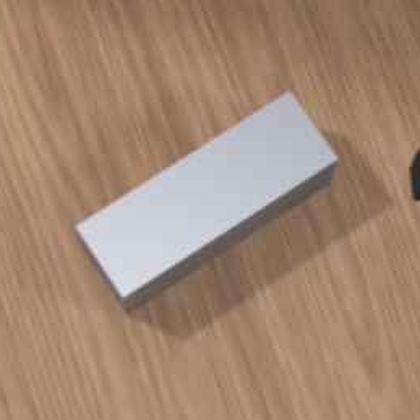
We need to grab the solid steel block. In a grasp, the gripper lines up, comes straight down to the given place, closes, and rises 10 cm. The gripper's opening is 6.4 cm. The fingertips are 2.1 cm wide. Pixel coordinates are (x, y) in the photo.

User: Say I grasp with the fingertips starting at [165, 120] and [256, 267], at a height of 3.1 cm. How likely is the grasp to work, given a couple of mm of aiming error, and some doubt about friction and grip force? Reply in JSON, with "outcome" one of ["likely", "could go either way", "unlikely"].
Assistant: {"outcome": "could go either way"}
